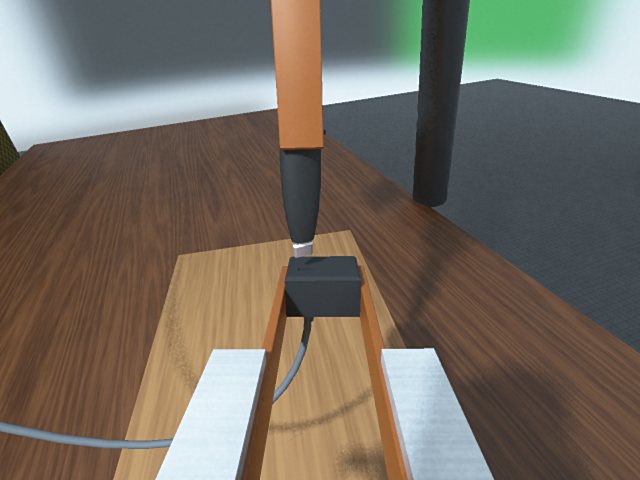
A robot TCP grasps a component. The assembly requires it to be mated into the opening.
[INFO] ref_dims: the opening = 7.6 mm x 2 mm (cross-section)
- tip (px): (303, 255)
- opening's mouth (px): (307, 269)
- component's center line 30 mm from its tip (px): (301, 173)
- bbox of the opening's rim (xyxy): [297, 268, 317, 270]
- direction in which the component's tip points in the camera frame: [0.01, 0.94, 0.35]

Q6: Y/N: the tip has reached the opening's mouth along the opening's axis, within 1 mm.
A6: no
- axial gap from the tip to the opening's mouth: 5.6 mm
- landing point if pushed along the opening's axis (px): (303, 269)

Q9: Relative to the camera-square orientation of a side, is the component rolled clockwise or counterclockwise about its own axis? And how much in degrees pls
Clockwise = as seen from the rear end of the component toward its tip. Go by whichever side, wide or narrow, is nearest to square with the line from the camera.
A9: counterclockwise, 26 degrees

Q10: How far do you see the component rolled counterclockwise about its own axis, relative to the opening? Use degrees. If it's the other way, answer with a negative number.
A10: 29

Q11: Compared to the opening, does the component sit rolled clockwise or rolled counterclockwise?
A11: counterclockwise

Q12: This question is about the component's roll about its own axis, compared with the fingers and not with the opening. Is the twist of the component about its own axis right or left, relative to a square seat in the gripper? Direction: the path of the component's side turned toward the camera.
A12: right

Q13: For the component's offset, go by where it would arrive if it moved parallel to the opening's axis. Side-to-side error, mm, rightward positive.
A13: -1.5 mm

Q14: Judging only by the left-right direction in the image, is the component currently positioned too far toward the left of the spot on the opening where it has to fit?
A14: Yes

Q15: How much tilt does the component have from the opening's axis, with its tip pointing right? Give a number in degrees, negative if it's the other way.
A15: 0
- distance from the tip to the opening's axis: 1.5 mm
